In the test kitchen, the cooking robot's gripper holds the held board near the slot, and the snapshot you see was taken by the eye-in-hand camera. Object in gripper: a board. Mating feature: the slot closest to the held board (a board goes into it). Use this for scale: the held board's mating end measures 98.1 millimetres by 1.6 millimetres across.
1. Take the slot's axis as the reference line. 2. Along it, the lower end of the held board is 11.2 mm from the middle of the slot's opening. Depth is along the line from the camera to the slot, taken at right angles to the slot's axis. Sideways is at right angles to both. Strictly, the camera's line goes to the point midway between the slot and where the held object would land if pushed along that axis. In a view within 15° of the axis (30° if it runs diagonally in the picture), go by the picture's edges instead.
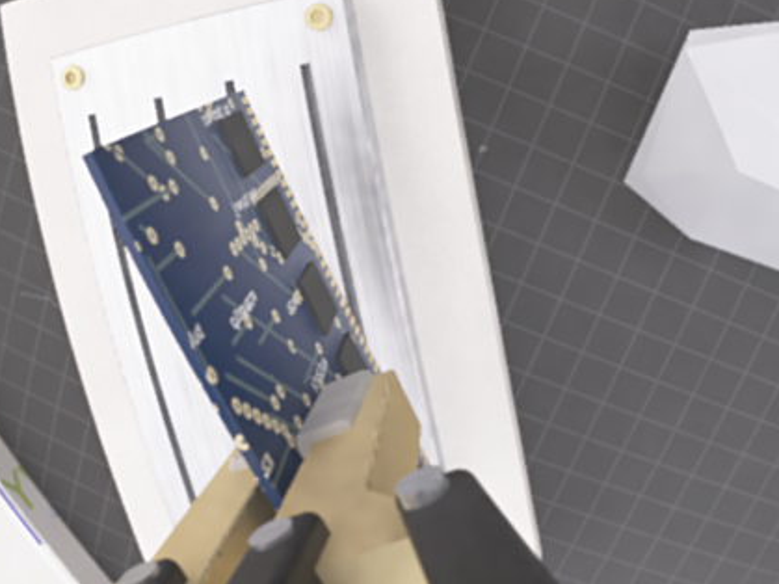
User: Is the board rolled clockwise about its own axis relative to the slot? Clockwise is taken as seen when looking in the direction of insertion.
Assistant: No

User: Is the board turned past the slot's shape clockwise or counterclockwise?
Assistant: counterclockwise

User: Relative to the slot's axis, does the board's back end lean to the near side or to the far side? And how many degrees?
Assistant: Far side, 3°

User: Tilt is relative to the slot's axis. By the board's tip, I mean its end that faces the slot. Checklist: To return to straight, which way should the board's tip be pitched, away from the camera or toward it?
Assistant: The tip should be pitched 3° away from the camera.

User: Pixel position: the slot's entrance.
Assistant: (354, 310)

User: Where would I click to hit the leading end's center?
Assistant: (357, 332)

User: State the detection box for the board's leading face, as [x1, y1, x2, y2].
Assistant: [242, 101, 462, 523]

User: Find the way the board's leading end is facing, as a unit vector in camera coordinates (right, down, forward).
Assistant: [-0.05, -0.27, 0.96]

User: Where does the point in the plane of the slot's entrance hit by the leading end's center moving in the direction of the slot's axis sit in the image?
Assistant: (366, 315)

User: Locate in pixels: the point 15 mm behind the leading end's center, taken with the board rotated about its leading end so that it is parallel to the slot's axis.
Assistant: (343, 359)
